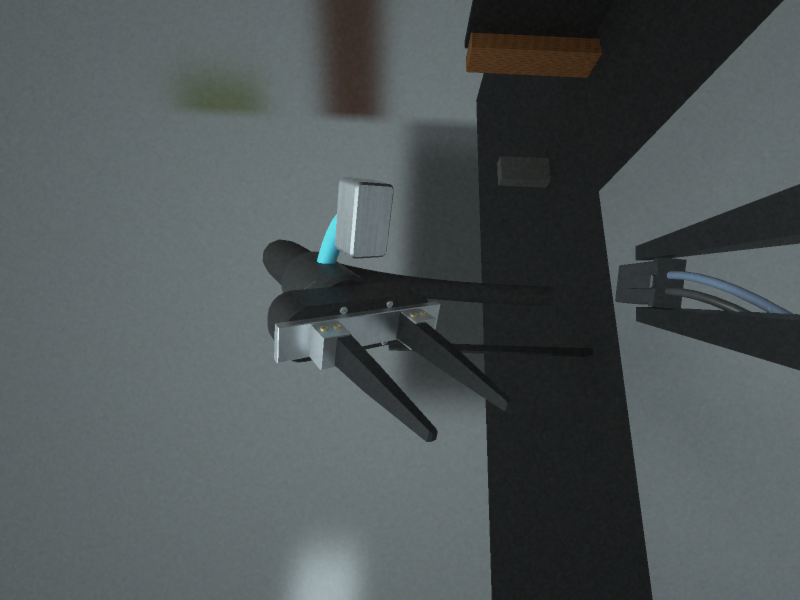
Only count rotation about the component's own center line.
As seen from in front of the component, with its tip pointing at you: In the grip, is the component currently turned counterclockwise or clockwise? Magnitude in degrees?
Counterclockwise, 7 degrees

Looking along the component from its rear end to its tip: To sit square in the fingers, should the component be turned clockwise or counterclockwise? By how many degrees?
Counterclockwise, 7 degrees

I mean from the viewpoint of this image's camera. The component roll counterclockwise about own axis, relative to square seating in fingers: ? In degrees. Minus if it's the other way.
-7

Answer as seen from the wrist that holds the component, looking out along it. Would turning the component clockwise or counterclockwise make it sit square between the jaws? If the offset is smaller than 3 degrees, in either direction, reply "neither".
Counterclockwise
